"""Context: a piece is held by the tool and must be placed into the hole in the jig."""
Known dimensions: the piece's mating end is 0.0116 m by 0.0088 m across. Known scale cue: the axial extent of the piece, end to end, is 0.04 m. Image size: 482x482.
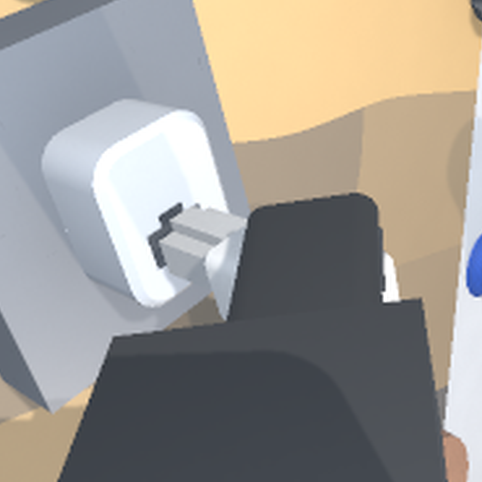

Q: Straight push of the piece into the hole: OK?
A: Yes. It's lined up and straight, so slide it straight in.

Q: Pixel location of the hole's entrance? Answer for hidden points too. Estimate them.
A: (178, 236)

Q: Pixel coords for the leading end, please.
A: (188, 239)

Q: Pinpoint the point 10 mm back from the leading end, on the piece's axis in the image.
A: (228, 254)

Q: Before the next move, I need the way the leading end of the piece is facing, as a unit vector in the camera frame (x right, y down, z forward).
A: [-0.76, -0.23, 0.61]

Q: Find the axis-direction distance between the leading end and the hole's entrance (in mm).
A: 3

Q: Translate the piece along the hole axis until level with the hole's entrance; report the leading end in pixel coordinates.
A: (179, 236)
